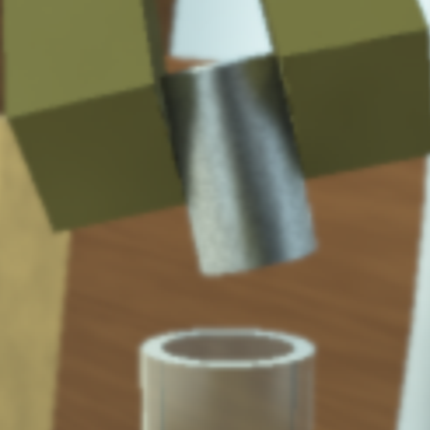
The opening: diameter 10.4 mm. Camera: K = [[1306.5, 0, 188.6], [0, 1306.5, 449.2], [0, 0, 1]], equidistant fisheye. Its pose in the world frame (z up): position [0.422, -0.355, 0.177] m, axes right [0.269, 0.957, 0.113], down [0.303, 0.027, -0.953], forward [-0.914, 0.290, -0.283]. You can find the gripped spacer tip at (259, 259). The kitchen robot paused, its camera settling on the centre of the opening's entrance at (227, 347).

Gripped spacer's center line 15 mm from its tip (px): (222, 88)
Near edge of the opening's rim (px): (226, 362)
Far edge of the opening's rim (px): (228, 333)
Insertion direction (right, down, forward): [0.00, 0.96, 0.29]
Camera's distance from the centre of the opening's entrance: 10.1 cm
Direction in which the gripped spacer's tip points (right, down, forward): [0.21, 0.94, 0.26]
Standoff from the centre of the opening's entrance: 4.9 mm
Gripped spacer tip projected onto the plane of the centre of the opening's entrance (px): (258, 315)
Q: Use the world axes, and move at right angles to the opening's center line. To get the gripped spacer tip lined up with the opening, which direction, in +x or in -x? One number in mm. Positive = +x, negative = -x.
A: 11.5
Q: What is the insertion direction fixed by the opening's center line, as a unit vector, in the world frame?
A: [0.02, 0.11, -0.99]
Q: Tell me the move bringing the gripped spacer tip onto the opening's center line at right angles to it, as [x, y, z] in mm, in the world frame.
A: [11.5, -6.4, -0.4]
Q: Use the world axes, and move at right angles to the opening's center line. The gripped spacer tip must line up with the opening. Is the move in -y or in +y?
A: -y
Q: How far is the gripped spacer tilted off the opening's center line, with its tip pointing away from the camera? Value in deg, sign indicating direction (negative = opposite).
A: -1
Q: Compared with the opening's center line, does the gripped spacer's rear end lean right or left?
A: Left
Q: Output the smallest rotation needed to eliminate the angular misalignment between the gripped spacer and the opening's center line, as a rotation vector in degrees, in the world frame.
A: [-11, 5, 0]
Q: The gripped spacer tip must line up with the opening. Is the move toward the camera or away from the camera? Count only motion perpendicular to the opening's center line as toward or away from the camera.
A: Toward
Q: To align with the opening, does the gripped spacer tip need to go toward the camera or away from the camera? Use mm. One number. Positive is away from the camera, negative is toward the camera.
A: -12.9
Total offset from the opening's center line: 13.1 mm
